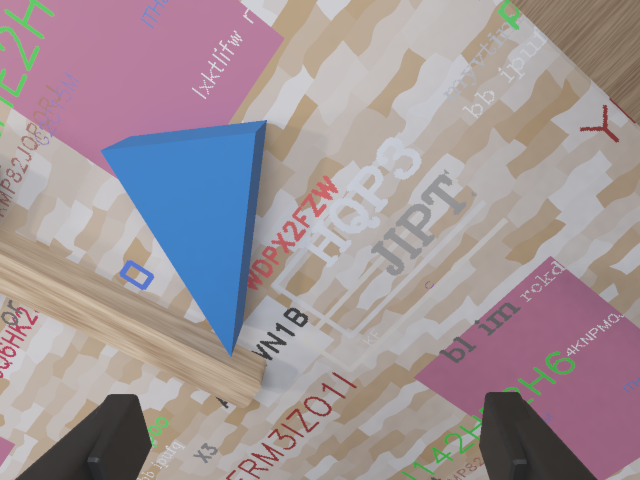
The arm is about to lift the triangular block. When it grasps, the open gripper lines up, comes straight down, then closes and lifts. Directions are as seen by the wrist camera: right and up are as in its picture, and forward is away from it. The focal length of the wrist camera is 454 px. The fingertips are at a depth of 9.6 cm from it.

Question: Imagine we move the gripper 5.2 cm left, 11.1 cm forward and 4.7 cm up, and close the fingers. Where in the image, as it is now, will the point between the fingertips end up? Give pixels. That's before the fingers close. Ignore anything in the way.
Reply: [200, 219]

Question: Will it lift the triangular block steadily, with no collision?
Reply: No.

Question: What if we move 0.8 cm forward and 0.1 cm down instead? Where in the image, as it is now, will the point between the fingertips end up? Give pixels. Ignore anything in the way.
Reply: [310, 409]

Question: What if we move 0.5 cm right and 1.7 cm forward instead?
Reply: [331, 391]

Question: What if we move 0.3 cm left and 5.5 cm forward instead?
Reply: [305, 354]

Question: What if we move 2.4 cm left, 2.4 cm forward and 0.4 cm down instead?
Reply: [220, 400]

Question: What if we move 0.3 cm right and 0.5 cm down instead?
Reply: [324, 445]
